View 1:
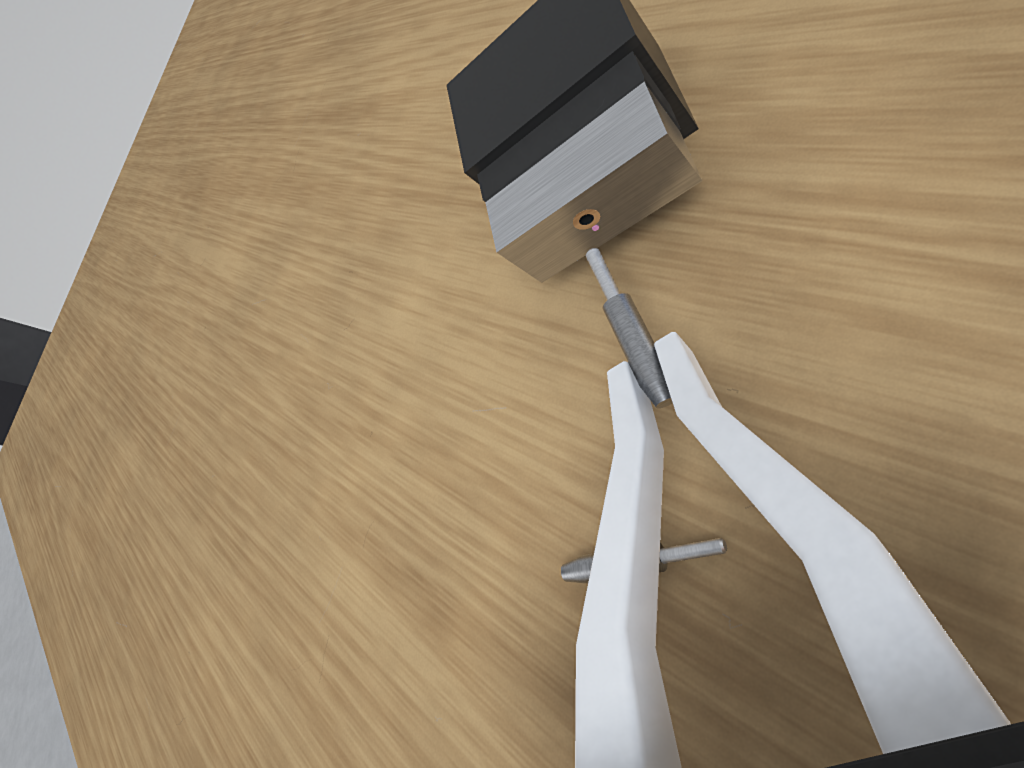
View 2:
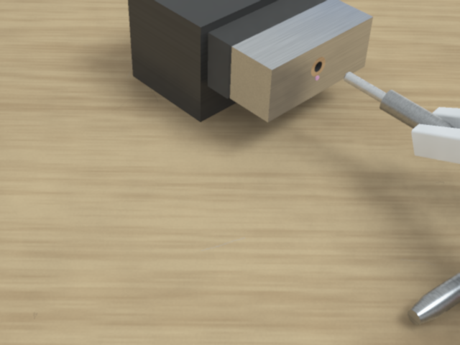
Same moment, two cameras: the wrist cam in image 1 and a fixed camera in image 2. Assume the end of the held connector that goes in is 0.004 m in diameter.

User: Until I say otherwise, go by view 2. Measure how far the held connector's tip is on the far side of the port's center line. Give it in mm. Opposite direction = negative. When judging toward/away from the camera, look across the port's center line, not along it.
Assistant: -2

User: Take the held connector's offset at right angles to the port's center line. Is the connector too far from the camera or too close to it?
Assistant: Too close to the camera, by 2 mm.

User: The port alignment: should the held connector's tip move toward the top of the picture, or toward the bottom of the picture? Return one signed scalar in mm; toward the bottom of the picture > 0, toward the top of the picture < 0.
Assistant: 2

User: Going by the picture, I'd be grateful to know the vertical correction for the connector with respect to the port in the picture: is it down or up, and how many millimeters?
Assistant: Down, 2 mm

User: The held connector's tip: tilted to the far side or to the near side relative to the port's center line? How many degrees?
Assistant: 8 degrees to the near side

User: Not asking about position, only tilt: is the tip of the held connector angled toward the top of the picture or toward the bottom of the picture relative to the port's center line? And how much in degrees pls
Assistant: 2 degrees up
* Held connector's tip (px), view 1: (591, 251)
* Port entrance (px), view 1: (586, 219)
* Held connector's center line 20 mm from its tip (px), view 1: (619, 308)
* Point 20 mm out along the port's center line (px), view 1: (603, 272)
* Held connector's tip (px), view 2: (346, 75)
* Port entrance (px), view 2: (318, 66)
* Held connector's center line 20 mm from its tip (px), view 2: (390, 102)
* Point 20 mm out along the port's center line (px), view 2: (358, 89)
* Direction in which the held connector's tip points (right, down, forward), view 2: [-0.74, -0.53, 0.41]
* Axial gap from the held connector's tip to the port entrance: 14 mm
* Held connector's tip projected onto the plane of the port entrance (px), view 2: (318, 60)
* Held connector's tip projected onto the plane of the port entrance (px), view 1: (580, 215)

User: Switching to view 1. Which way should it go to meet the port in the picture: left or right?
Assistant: Right

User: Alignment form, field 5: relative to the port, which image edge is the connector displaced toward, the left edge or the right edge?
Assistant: Left edge
